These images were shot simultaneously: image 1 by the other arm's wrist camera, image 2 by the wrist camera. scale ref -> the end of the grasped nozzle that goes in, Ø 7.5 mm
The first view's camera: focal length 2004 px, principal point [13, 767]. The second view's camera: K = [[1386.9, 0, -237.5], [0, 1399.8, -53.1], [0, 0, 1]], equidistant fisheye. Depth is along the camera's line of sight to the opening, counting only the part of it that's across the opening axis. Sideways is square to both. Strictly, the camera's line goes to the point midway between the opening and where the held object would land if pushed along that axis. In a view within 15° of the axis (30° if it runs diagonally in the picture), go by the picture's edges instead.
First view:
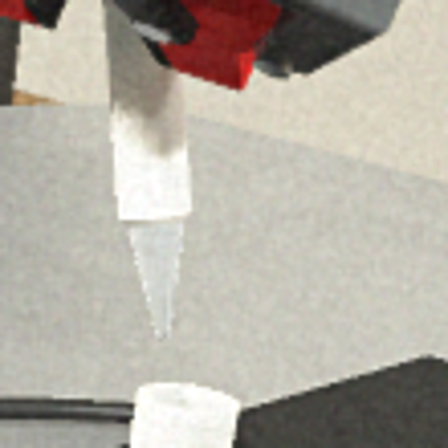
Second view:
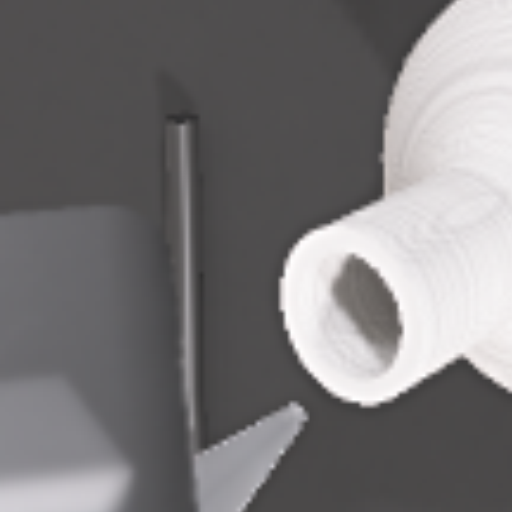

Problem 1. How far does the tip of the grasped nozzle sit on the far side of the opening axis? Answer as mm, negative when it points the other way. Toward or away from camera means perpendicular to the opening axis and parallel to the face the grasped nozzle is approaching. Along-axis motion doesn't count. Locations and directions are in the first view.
0.3
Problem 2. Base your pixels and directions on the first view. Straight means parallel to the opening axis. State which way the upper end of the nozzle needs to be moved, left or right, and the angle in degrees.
Right, 13 degrees
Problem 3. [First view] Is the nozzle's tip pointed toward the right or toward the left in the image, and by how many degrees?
Toward the right, 13°
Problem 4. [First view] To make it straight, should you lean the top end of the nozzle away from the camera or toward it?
toward
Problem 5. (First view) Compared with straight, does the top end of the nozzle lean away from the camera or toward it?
away
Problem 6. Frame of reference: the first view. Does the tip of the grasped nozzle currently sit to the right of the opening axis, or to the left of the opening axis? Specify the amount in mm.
4.6 mm left
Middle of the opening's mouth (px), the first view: [188, 398]
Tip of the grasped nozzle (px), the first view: [163, 338]
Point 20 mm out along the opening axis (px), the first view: [212, 249]
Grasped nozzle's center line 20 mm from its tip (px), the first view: [152, 183]
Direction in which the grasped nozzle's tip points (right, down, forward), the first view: [0.10, 0.93, 0.36]
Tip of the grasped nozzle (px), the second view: [298, 412]
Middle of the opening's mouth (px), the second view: [349, 316]
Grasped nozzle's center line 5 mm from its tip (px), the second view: [252, 453]
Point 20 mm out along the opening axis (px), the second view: [154, 415]
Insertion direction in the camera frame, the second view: [0.88, -0.17, 0.44]
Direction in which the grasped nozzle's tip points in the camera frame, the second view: [0.81, -0.39, 0.43]
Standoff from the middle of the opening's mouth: 7.6 mm
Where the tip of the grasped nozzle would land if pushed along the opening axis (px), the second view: [364, 374]
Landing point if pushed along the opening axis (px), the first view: [155, 393]
